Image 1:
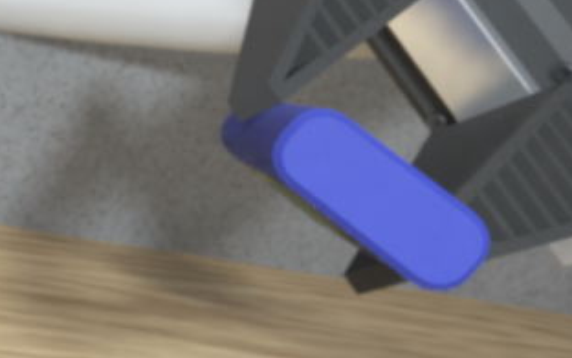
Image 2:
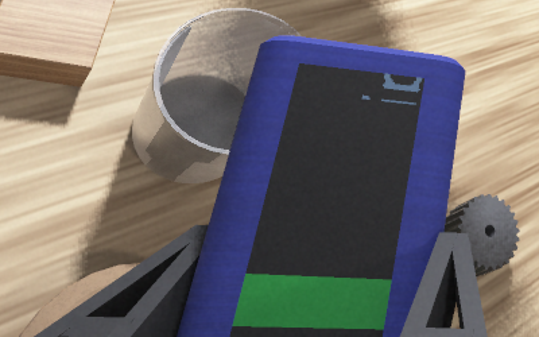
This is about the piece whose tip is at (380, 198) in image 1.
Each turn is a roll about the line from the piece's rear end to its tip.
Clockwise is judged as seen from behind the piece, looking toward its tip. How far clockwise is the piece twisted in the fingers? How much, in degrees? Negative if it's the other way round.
19
